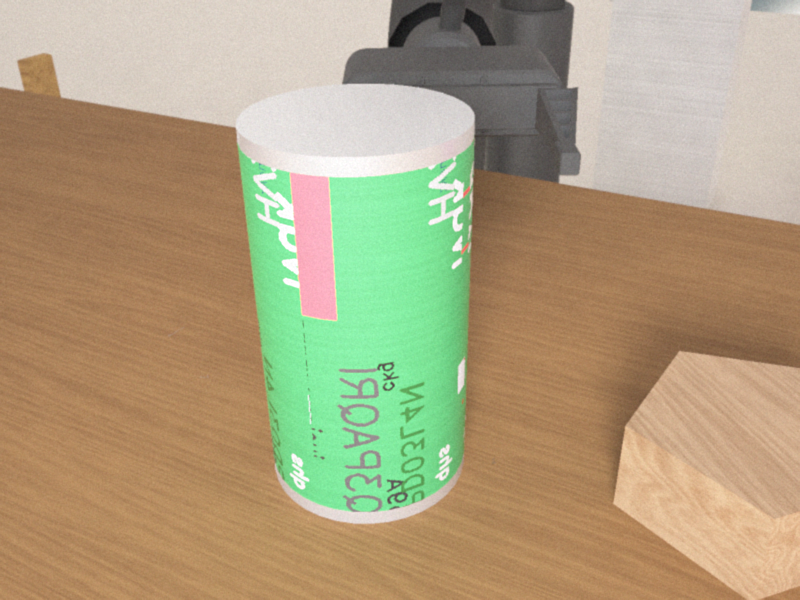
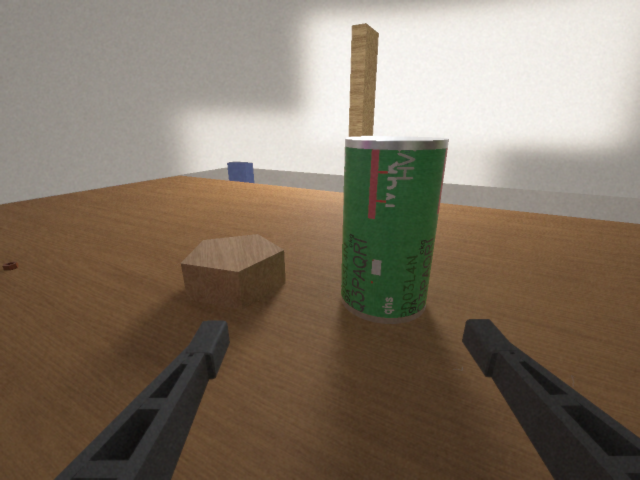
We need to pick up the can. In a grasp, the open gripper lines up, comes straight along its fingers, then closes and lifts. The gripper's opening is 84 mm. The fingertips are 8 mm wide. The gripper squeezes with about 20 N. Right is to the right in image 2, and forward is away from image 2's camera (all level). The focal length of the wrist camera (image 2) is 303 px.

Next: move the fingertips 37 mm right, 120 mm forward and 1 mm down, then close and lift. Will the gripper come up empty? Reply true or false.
false

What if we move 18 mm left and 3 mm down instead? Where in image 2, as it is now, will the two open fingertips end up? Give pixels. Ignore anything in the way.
(179, 338) and (411, 336)

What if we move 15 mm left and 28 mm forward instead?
(212, 292) and (401, 290)

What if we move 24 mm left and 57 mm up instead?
(125, 170) and (413, 169)
